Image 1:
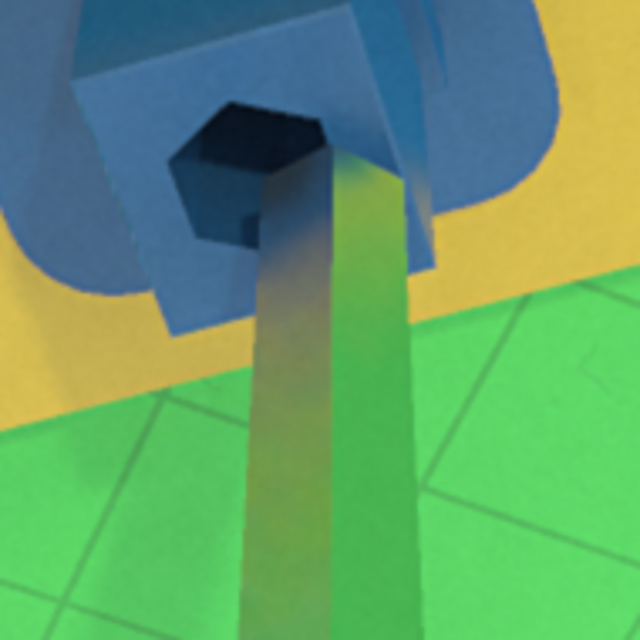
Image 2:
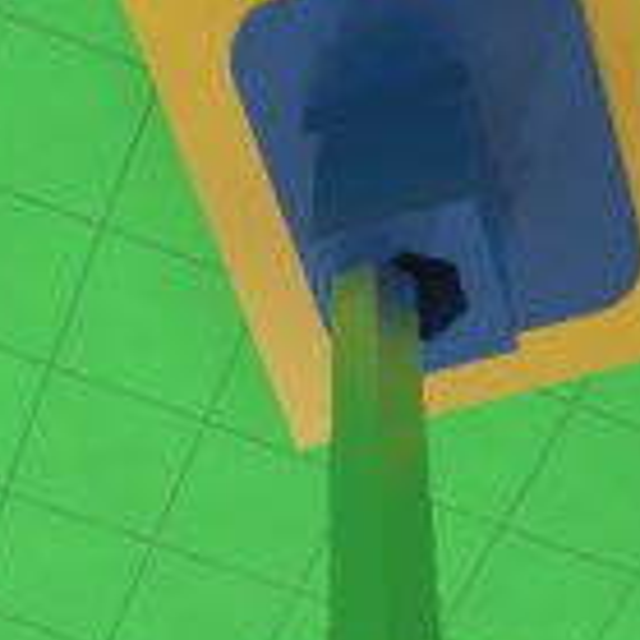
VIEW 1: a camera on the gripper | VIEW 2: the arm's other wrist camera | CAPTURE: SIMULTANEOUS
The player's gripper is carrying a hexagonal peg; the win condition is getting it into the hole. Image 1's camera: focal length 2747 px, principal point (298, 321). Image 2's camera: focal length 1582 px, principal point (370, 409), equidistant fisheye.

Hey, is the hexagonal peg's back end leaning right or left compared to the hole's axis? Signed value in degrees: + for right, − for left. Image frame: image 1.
-1
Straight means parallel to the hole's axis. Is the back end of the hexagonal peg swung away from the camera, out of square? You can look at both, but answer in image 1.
No
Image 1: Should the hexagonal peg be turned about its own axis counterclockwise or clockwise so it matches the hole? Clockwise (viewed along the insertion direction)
counterclockwise
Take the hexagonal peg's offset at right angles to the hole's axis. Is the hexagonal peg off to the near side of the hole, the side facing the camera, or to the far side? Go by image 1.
far
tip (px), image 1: (332, 216)
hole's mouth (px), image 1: (257, 179)
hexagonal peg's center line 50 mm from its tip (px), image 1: (330, 586)
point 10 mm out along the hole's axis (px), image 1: (255, 243)
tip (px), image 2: (373, 298)
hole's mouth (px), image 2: (417, 297)
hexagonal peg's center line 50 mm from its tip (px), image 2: (380, 536)
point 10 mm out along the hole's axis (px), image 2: (419, 333)
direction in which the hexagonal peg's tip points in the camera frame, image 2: [-0.01, -0.56, 0.83]
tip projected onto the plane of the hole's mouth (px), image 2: (373, 287)
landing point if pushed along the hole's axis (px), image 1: (332, 196)
